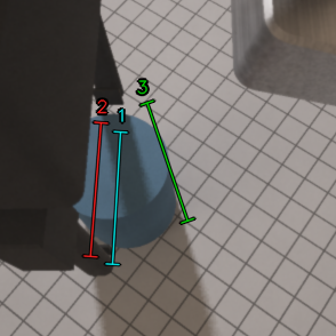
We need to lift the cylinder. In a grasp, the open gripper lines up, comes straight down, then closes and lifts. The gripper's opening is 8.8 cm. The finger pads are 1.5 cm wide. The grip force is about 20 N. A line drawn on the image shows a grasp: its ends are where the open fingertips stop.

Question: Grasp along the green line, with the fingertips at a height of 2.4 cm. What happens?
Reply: A finger catches its edge, and pushes it aside.
